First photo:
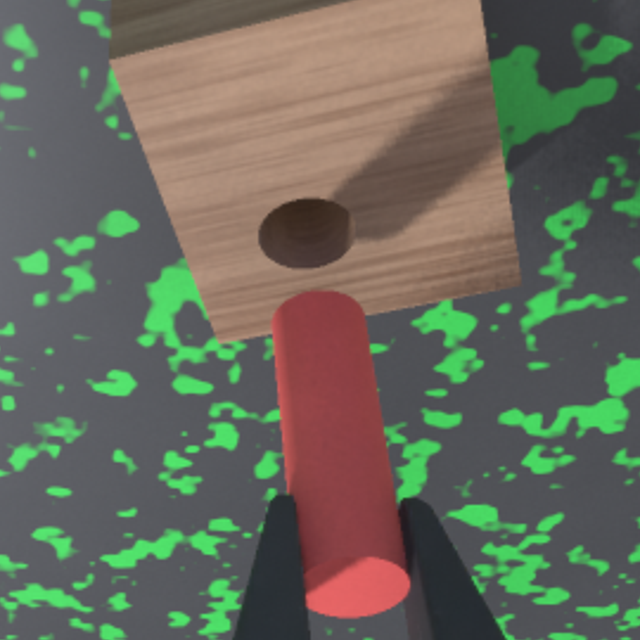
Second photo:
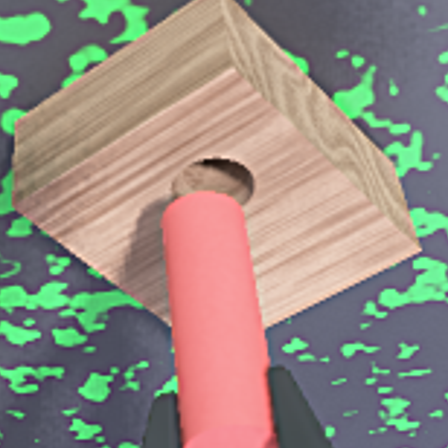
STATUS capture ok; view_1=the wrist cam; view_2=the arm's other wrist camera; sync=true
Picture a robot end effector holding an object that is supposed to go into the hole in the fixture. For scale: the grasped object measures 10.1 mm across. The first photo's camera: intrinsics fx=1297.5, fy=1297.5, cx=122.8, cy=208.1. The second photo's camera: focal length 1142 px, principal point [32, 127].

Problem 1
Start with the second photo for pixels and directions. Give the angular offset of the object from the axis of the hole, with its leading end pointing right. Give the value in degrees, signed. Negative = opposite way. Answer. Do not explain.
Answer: 0
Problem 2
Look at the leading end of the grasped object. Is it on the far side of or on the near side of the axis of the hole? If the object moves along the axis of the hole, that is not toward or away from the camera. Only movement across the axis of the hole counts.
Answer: near side
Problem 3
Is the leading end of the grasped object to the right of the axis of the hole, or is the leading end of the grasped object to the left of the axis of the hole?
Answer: left
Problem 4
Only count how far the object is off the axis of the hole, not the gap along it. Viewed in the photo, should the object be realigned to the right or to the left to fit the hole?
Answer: Right
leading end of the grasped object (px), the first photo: [318, 322]
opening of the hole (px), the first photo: [307, 234]
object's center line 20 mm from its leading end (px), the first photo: [338, 474]
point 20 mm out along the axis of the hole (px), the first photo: [325, 372]
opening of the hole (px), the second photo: [212, 188]
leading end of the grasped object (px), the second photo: [202, 220]
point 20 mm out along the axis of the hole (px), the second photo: [230, 308]
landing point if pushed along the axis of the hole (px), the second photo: [195, 168]
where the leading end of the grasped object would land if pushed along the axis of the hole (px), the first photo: [310, 262]
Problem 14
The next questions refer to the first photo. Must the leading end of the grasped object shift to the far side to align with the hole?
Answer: no
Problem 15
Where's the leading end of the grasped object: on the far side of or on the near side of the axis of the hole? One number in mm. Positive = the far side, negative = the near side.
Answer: 4
